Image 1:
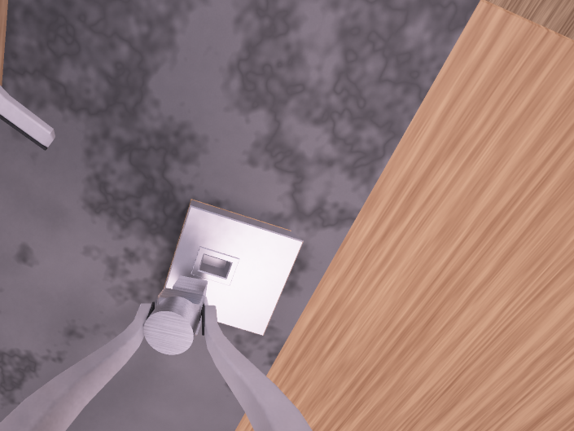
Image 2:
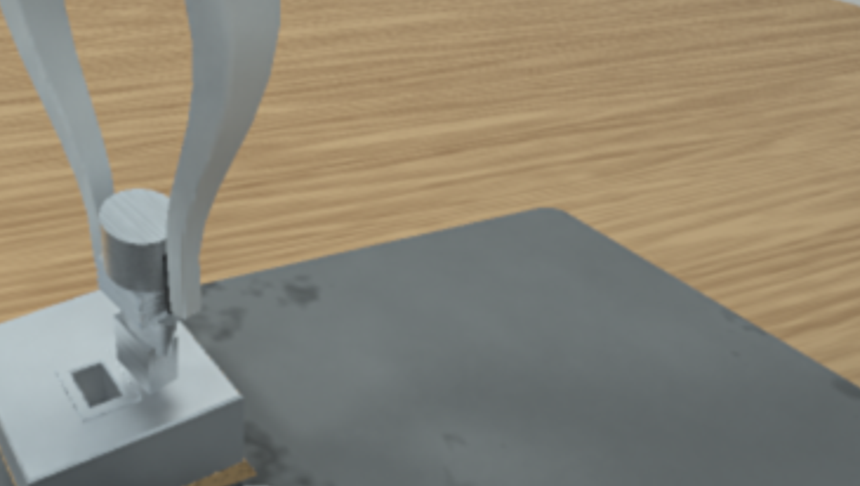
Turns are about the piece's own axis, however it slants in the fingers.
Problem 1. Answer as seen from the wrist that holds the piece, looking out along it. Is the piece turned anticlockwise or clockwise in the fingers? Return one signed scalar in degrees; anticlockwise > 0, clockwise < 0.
-7
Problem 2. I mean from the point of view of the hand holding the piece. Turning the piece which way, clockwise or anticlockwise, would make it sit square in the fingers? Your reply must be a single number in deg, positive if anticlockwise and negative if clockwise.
7
